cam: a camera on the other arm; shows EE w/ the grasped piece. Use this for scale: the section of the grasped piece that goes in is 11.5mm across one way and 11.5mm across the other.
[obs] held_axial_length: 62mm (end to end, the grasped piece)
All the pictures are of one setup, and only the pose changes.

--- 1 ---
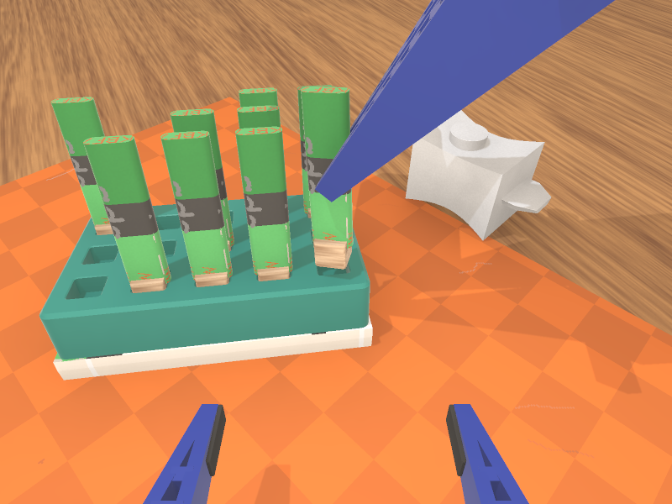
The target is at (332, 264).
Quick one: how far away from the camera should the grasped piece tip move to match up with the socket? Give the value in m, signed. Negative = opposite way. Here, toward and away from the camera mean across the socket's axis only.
0.0043

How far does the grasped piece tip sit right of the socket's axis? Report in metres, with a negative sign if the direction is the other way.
0.0006

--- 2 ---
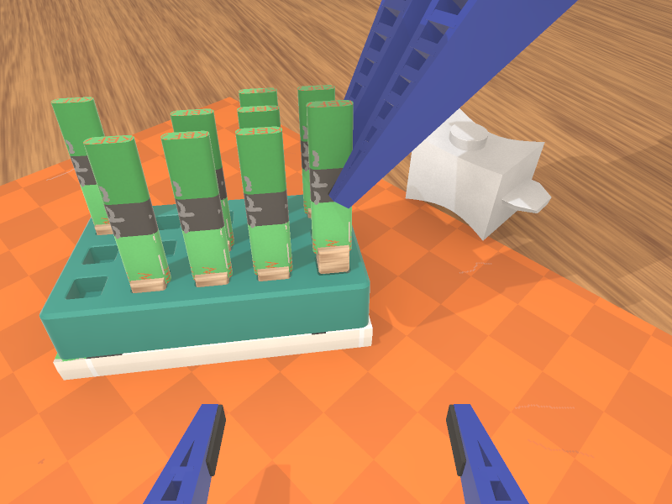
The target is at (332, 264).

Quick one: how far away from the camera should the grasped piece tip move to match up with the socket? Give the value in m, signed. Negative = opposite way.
0.0001

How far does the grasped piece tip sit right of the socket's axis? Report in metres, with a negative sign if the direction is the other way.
0.0000

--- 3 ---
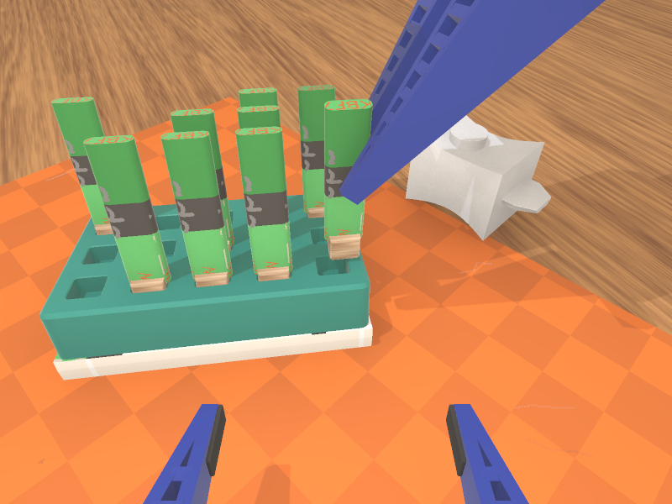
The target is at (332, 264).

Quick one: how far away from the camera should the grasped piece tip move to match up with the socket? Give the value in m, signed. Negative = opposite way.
-0.0068

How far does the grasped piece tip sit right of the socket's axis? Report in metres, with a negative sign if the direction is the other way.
0.0040
